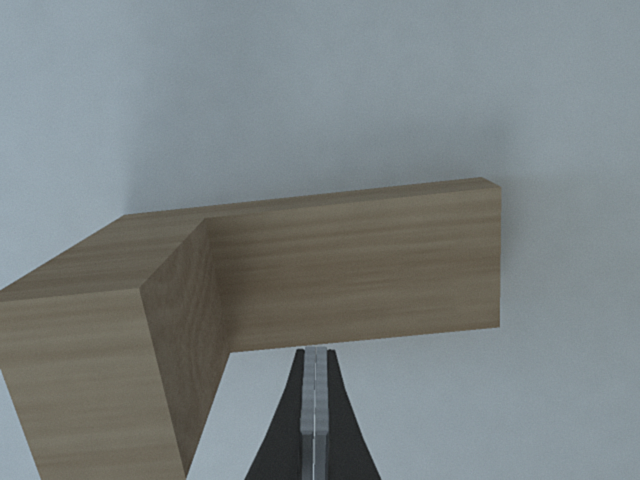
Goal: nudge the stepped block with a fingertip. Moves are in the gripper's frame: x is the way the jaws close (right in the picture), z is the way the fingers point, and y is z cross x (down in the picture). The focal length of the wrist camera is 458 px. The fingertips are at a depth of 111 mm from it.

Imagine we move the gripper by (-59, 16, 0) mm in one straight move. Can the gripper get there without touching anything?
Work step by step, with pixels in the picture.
Path of the gripper's tip: (315, 368) to (81, 418)
Height above the table: 50 mm to 50 mm
After 22 mm, a finger hits the stepped block at (180, 460).
Answer: No.
